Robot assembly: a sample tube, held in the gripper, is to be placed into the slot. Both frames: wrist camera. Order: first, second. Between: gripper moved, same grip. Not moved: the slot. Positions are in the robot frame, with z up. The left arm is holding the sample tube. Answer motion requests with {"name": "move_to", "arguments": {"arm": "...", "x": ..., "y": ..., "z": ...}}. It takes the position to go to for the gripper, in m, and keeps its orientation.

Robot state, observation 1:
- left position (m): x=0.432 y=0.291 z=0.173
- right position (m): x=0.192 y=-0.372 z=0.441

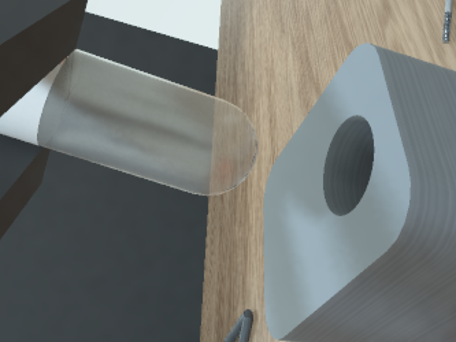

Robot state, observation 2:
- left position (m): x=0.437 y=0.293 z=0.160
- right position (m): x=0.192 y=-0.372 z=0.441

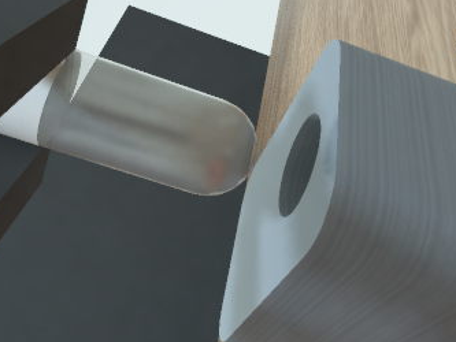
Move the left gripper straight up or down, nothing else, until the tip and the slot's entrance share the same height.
{"name": "move_to", "arguments": {"arm": "left", "x": 0.437, "y": 0.293, "z": 0.149}}
